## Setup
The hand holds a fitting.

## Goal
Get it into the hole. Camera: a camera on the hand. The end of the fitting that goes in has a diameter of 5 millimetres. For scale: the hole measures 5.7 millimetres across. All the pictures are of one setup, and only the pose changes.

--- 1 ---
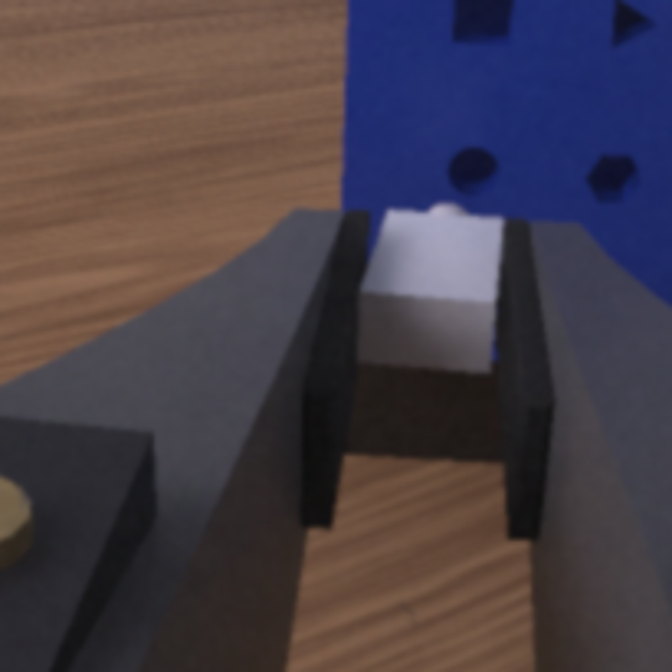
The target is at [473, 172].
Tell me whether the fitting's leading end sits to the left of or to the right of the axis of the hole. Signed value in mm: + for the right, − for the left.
-3
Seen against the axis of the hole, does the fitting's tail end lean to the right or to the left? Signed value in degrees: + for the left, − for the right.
+4
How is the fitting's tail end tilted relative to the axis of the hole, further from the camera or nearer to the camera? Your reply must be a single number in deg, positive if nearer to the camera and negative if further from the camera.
+1
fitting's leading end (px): [447, 226]

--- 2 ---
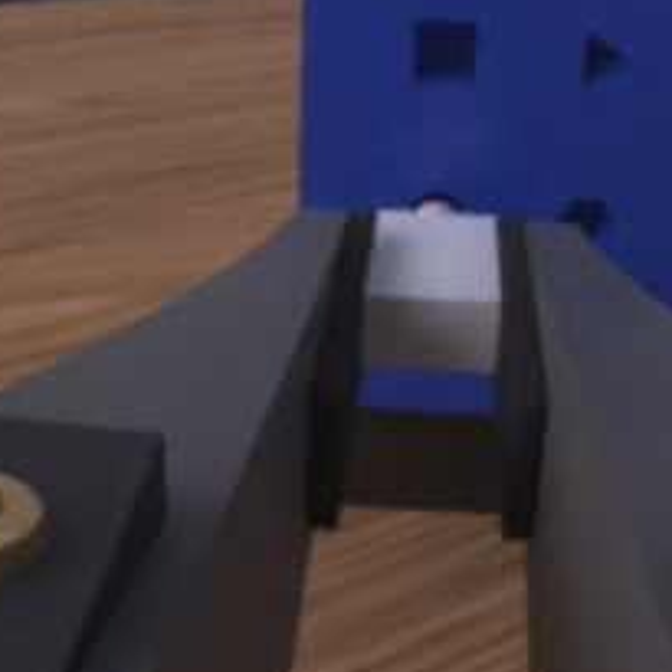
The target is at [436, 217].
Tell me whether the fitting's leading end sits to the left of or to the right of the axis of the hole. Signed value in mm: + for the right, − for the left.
0
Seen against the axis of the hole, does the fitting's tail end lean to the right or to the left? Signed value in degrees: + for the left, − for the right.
0
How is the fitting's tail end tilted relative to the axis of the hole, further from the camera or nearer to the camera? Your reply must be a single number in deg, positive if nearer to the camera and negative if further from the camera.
0
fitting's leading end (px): [436, 224]

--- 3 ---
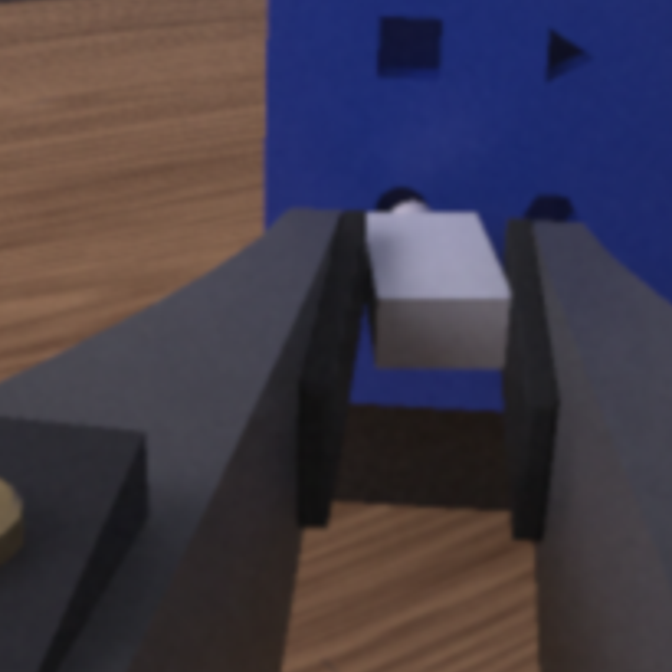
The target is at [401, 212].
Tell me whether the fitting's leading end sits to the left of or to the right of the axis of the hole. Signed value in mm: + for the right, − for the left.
+1
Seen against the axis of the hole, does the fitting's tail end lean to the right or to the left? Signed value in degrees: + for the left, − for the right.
-8
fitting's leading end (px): [411, 224]

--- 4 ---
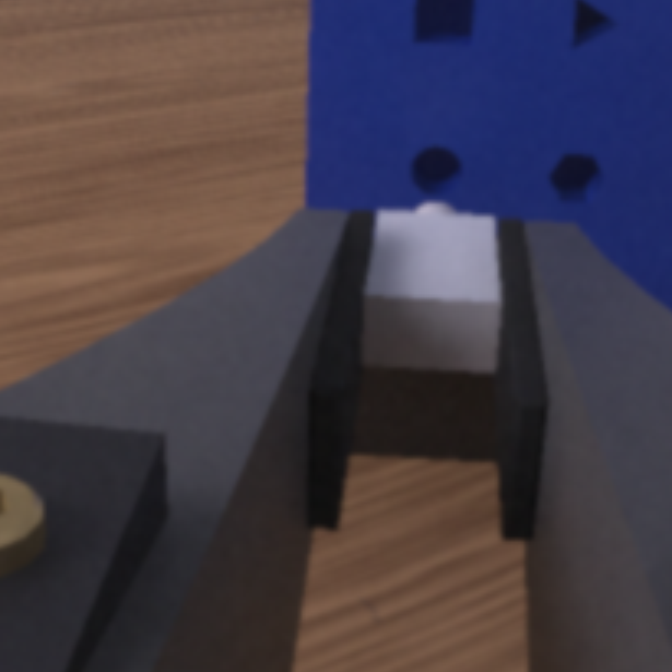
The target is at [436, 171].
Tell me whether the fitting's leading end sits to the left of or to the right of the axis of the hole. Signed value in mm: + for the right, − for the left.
0
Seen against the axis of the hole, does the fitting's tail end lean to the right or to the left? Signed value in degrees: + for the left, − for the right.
0
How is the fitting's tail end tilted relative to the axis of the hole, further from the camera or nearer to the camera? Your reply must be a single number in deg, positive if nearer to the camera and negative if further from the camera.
0
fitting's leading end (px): [435, 224]

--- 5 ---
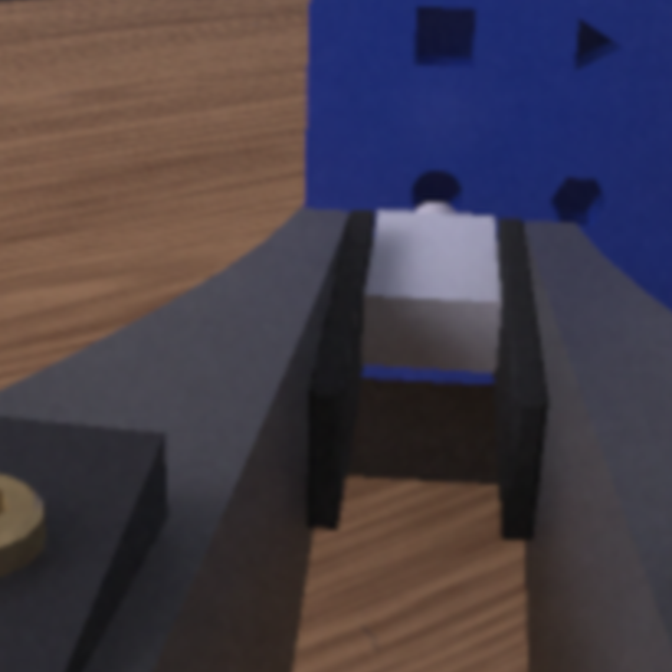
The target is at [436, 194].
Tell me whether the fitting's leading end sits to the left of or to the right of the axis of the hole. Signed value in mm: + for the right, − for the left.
0
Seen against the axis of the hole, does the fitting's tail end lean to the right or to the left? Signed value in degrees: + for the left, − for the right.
0
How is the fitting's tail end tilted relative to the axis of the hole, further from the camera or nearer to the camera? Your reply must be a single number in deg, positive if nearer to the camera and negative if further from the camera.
0
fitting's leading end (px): [435, 224]

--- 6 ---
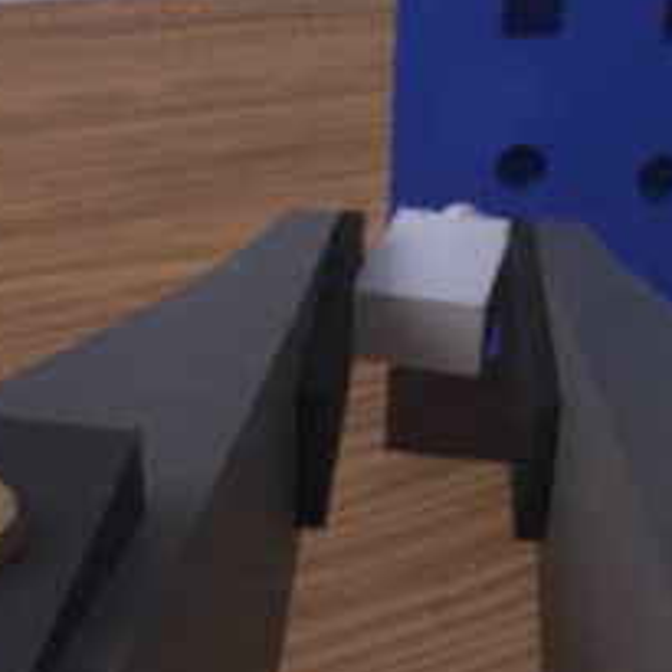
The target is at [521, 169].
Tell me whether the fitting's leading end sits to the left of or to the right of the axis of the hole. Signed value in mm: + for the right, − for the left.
-5
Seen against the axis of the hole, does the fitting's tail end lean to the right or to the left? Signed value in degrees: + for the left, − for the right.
+3
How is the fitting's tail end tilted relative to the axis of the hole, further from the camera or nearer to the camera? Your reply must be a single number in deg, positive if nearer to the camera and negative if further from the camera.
-1
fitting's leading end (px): [463, 226]

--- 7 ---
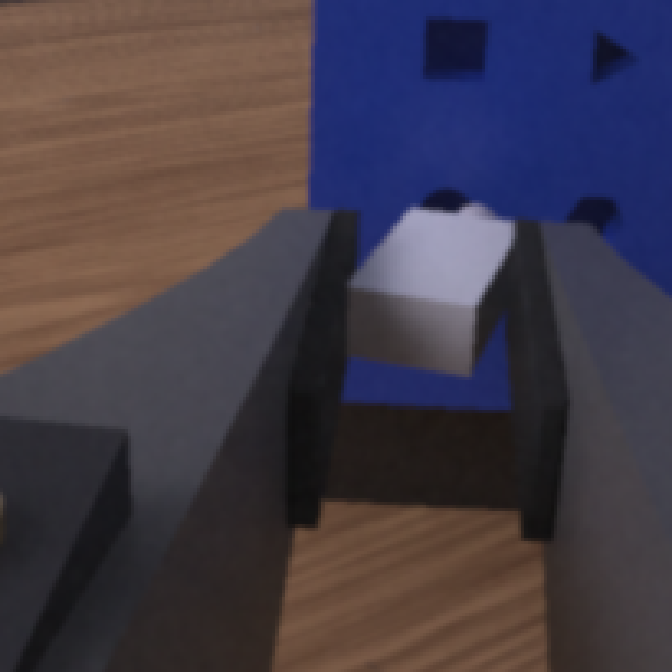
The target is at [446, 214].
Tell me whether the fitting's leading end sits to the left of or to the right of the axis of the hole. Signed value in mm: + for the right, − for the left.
+3
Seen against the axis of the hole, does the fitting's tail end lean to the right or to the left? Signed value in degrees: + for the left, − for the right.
+14
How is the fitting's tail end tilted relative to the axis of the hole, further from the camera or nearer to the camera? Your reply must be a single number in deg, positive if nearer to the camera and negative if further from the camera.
+1
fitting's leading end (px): [477, 227]

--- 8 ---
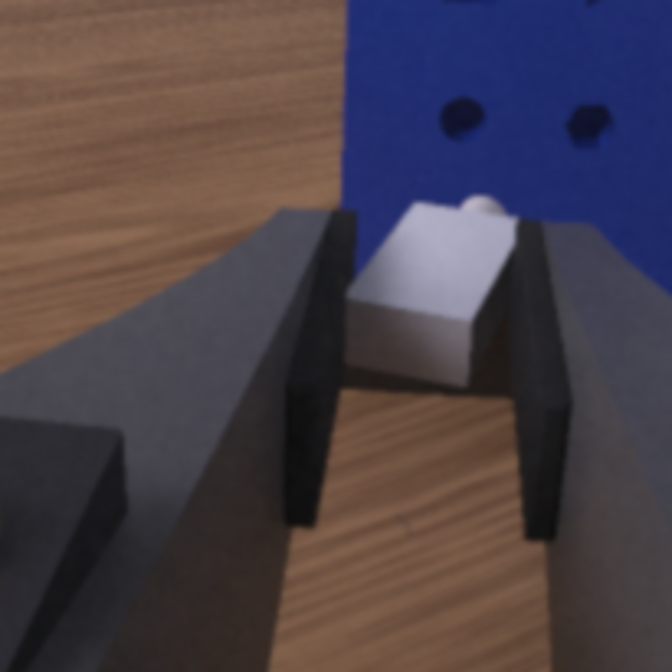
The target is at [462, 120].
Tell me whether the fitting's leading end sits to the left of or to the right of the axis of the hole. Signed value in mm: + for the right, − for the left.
+2
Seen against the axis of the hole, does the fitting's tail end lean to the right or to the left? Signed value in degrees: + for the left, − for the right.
+16
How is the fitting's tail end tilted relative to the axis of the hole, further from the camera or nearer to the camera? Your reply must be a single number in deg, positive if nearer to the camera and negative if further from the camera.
-4
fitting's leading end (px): [483, 218]
